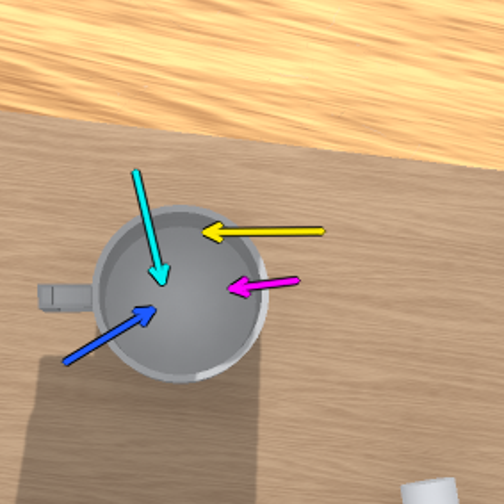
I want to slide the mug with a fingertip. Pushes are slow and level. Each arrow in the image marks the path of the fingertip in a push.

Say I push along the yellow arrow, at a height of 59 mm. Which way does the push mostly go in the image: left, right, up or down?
left

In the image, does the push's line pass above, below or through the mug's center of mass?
Above it

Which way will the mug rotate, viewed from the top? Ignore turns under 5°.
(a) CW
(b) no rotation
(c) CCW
c
